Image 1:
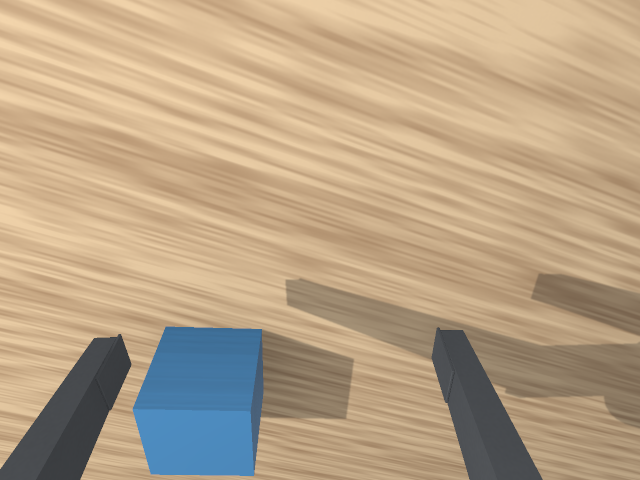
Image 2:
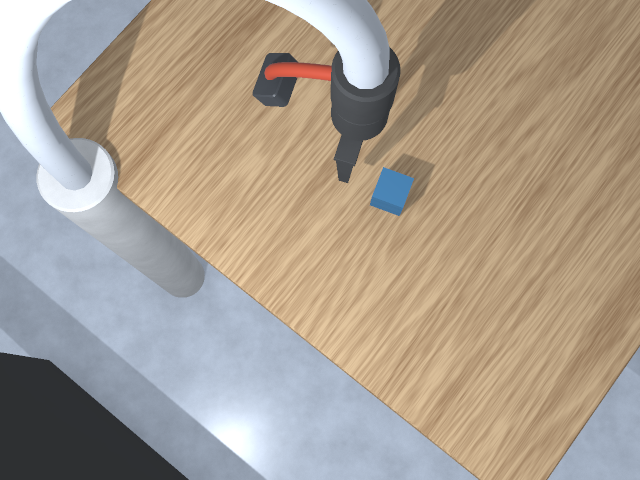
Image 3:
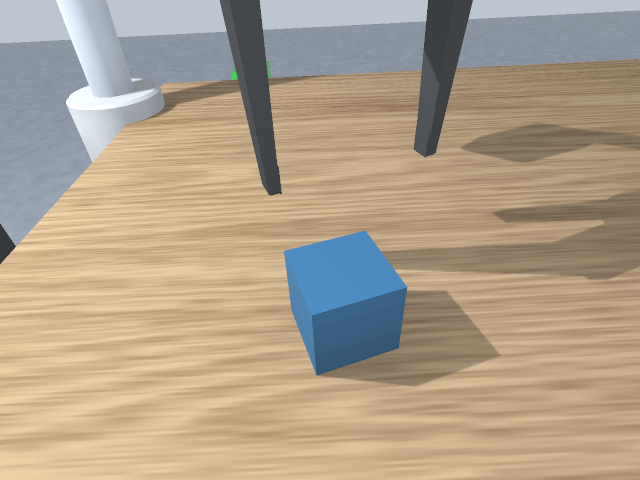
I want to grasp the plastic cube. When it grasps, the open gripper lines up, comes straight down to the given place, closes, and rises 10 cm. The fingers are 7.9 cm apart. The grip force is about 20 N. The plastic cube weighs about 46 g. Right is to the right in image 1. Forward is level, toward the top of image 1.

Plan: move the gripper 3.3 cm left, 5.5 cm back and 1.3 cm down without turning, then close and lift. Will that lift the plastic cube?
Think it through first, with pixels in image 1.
Open fingertips: (82, 435) and (309, 430)
Their height above the table: 3.3 cm
Way in: clear.
The fingers overlap it by 0.5 cm from their tips.
Width at the pads: 3.7 cm
Once gripped, the pads press on it head-on.
Weight: about 46 g
Center of mass: (208, 398), 0.0 cm horizontally from the middle of where it's gripped
The pads can hold that.
Answer: Yes.

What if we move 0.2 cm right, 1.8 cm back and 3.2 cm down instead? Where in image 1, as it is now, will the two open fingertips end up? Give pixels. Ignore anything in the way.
(178, 316) and (410, 311)

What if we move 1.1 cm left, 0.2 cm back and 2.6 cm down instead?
(121, 292) and (377, 287)
